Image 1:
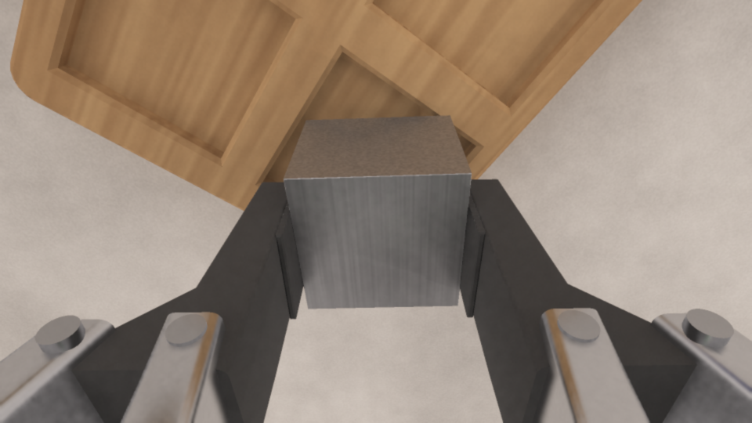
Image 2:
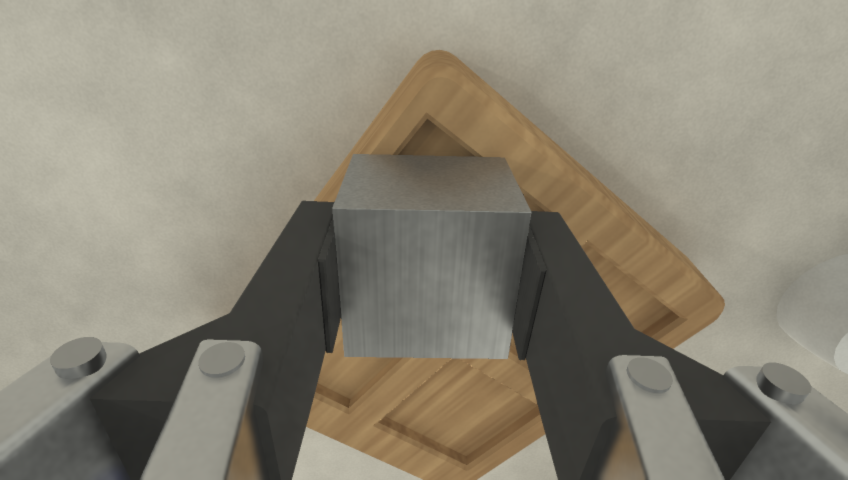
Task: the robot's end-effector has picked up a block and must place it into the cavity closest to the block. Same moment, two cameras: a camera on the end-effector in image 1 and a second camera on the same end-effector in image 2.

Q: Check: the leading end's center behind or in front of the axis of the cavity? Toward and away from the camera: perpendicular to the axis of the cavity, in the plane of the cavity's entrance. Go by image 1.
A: Behind
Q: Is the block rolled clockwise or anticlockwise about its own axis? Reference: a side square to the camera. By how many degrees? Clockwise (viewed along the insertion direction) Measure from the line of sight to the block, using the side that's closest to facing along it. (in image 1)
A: 2° anticlockwise
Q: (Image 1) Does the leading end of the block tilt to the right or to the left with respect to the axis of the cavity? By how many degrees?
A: 0°
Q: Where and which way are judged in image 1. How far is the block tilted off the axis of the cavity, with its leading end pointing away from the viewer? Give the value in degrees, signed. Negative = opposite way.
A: -2
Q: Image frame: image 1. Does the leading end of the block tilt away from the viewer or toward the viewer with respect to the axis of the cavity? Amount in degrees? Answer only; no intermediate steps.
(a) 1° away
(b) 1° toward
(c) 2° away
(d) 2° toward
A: d
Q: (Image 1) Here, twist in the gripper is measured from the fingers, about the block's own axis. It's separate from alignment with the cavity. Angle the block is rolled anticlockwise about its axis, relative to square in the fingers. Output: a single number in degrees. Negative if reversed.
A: 1
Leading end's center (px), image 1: [380, 180]
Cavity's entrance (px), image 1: [366, 166]
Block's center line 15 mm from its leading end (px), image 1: [380, 214]
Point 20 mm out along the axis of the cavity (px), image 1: [364, 208]
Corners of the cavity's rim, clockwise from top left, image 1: [342, 52], [477, 147], [385, 252], [261, 184]
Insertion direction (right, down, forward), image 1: [0.00, -0.53, 0.85]
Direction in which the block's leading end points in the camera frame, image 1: [0.01, -0.56, 0.83]
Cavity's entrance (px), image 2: [440, 231]
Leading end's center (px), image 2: [426, 222]
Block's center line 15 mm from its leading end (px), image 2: [428, 256]
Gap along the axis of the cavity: 1.4 mm
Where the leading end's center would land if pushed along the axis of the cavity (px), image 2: [426, 219]
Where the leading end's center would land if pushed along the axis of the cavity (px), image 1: [380, 177]
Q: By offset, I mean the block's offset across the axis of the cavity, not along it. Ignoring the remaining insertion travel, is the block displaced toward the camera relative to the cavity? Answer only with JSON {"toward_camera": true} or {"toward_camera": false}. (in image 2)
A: {"toward_camera": true}
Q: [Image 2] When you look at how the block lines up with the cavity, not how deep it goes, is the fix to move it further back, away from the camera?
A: Yes
